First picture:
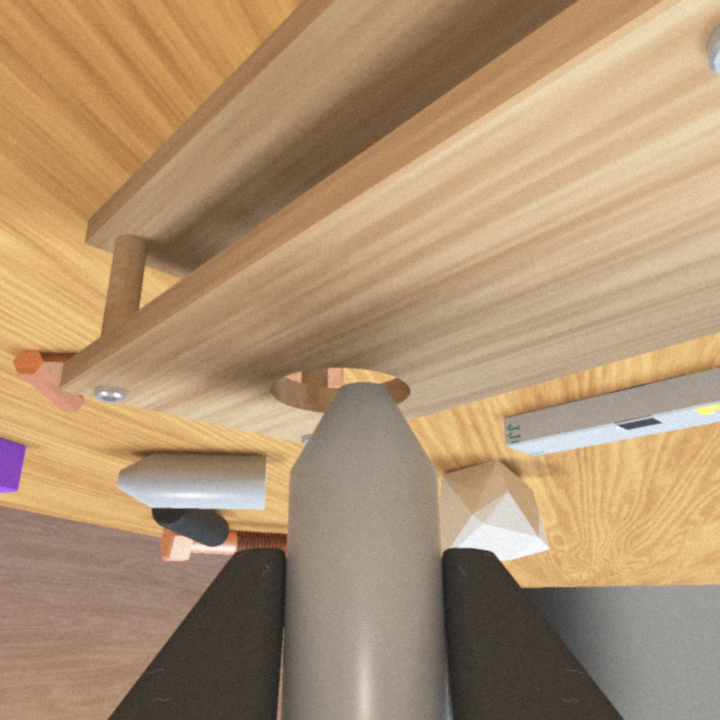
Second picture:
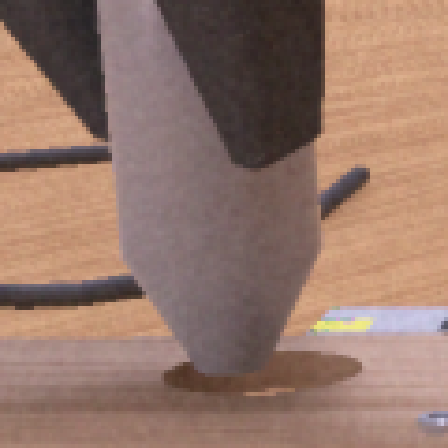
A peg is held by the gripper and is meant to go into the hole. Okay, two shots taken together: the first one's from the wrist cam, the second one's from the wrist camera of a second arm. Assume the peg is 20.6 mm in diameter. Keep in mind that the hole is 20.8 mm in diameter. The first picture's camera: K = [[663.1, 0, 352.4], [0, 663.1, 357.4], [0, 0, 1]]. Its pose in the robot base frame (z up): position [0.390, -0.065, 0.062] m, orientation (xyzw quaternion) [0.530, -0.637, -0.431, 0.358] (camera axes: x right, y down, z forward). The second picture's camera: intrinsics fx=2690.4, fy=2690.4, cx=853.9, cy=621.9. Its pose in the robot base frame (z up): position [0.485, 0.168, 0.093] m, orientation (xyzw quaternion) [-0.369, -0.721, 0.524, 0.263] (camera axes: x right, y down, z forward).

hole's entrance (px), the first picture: [340, 393]
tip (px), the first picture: [362, 390]
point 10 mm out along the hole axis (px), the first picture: [340, 459]
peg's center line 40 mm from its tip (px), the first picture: [364, 694]
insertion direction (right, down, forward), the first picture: [0.00, -0.93, 0.37]
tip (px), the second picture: [232, 367]
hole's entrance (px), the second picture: [263, 371]
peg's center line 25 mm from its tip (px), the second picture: [212, 129]
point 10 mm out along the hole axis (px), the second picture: [255, 277]
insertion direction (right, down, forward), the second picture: [0.01, 0.95, 0.31]
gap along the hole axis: 0.1 mm
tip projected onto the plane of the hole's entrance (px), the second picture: [232, 369]
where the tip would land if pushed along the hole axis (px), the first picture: [362, 389]
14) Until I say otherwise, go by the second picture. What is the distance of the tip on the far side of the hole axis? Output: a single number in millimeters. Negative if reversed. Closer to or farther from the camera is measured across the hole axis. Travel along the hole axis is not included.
2.0
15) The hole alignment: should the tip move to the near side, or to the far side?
near side
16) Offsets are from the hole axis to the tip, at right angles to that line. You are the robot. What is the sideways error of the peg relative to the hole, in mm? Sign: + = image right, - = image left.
-3.1 mm
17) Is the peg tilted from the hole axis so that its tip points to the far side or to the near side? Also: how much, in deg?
0°
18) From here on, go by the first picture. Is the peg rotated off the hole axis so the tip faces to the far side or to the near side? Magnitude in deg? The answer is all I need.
0°
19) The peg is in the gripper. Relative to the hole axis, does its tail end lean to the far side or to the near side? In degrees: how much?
0°
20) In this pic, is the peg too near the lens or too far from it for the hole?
Too near
